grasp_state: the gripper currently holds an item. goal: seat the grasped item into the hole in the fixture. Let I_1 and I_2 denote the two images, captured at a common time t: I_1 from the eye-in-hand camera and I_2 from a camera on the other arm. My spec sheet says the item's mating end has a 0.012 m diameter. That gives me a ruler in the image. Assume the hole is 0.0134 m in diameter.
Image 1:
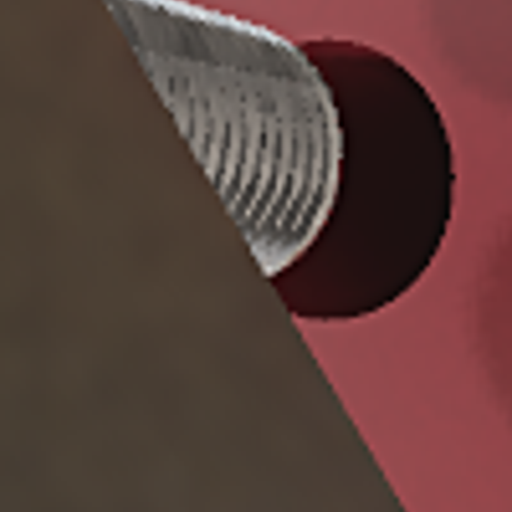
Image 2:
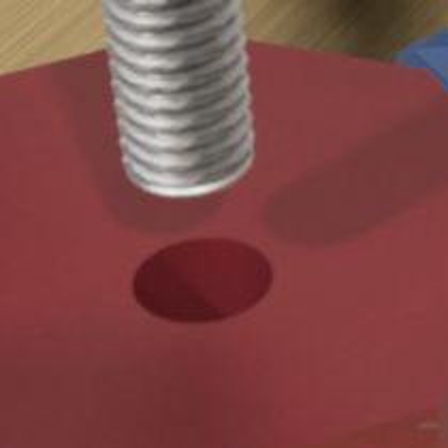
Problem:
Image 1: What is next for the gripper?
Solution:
It's lined up and straight, so push it straight in.
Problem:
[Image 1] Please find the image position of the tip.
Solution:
(228, 155)
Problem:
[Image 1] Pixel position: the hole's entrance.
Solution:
(326, 177)
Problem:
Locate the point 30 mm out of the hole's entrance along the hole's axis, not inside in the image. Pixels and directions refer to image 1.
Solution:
(69, 121)
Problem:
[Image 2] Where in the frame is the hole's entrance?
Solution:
(202, 279)
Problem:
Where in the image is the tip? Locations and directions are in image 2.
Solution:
(189, 163)
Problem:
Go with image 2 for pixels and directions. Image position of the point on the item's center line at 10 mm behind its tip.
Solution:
(178, 63)
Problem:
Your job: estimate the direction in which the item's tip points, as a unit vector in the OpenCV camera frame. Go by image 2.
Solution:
[0.12, 0.71, 0.69]
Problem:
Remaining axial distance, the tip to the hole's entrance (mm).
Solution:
12.9 mm
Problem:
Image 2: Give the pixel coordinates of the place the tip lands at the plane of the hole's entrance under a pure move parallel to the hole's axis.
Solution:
(202, 279)
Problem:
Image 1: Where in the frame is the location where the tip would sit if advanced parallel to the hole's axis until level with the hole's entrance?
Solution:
(327, 177)
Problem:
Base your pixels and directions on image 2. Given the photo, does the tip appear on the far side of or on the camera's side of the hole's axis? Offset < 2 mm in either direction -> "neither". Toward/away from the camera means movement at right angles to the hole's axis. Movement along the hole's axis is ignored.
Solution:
neither
